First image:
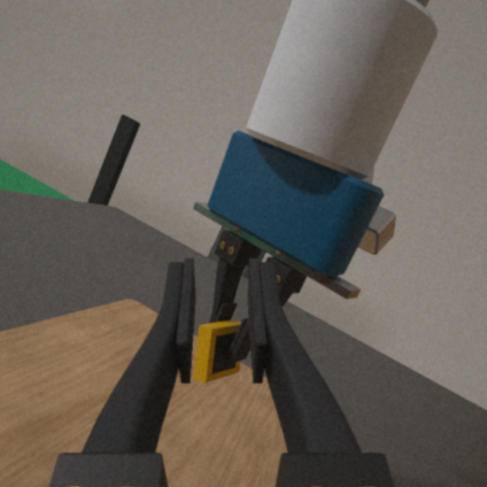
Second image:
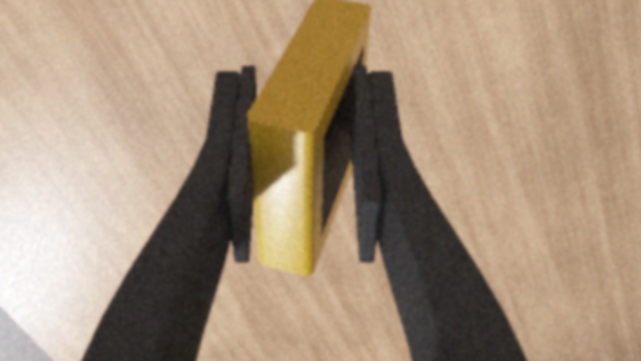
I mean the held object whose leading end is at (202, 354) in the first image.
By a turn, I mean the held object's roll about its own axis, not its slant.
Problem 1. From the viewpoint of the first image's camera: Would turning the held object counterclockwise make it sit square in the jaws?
No
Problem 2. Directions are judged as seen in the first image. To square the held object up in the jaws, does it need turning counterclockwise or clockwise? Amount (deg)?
Clockwise, 18°
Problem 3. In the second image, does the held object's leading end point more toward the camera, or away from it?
Away
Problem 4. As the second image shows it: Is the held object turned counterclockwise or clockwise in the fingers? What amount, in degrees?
Clockwise, 18°
